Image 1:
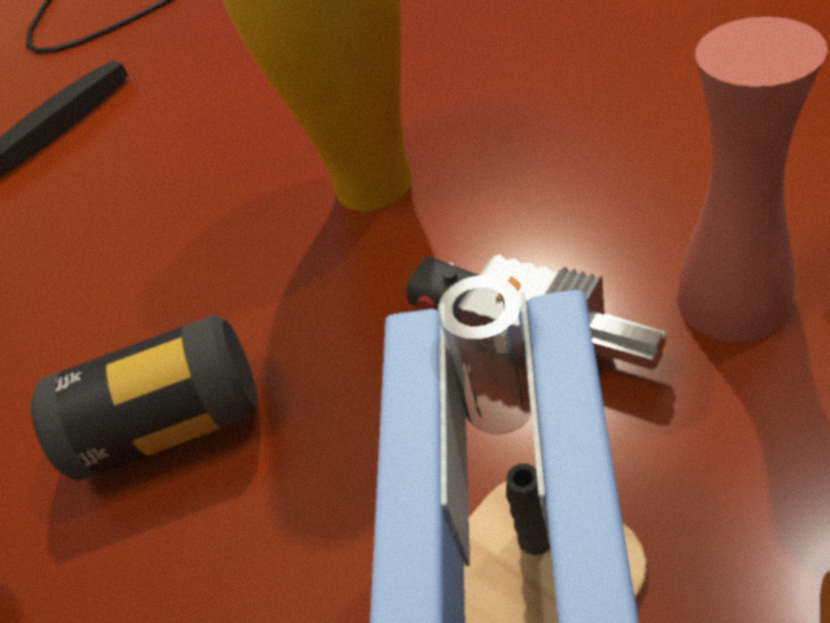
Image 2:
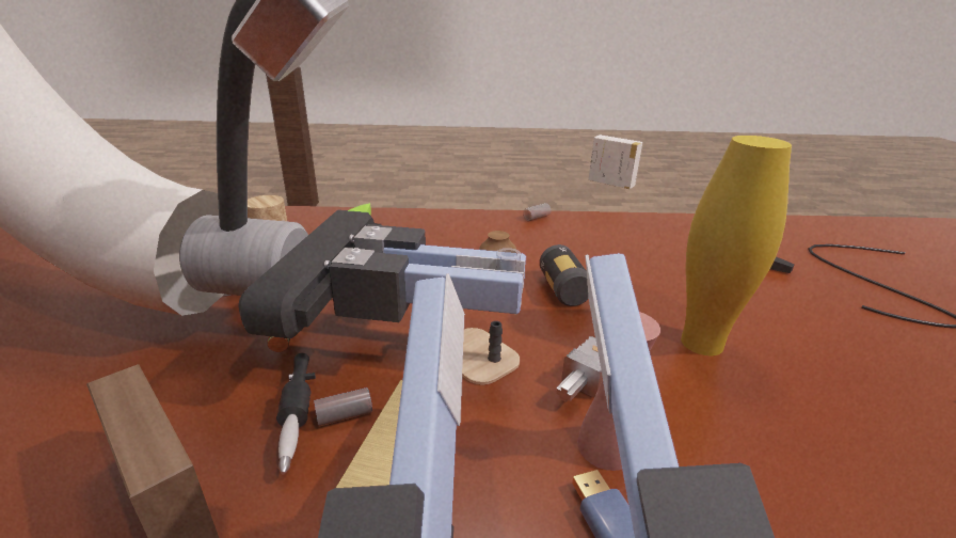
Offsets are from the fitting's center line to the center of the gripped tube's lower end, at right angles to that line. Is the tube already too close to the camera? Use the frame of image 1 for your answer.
No

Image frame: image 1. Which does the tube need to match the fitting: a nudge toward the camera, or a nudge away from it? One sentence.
It needs a nudge toward the camera.

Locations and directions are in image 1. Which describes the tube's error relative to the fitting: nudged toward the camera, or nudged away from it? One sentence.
It's nudged away from the camera.

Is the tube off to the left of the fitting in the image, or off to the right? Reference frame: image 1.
It's off to the left.

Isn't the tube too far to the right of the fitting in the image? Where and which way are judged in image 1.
No
